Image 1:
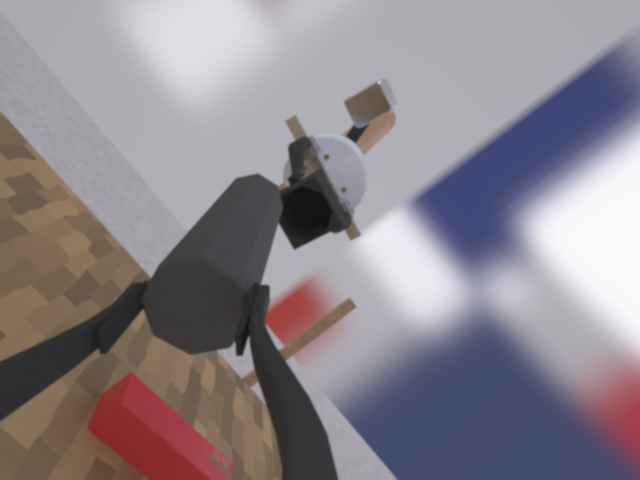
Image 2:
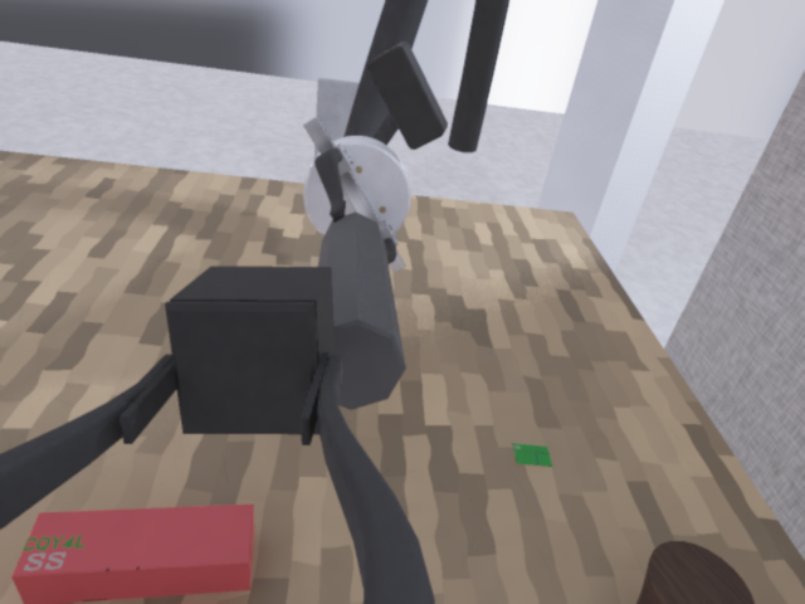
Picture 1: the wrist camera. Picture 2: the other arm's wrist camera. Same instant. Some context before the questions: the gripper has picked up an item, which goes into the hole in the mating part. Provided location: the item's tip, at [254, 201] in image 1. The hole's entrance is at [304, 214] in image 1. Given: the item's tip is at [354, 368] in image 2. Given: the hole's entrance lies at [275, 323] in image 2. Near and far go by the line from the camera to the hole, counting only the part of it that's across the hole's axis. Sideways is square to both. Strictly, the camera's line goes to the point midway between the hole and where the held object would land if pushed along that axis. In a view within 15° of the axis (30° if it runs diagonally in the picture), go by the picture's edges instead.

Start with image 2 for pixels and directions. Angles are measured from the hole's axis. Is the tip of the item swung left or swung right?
It's swung right.
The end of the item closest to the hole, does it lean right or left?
It leans right.
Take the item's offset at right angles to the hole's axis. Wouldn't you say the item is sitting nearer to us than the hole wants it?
No
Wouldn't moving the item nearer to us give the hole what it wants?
Yes
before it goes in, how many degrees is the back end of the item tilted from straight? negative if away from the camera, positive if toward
+3°
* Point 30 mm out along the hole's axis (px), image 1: [296, 226]
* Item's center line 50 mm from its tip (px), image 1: [241, 225]
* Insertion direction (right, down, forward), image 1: [0.11, -0.29, 0.95]
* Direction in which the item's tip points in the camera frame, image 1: [-0.01, -0.32, 0.95]
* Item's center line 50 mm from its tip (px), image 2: [354, 307]
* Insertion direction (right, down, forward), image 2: [0.00, 0.32, -0.95]
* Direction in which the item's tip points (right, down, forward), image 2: [0.08, 0.40, -0.91]
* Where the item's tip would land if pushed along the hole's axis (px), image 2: [351, 383]
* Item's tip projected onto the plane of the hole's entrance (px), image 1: [258, 197]
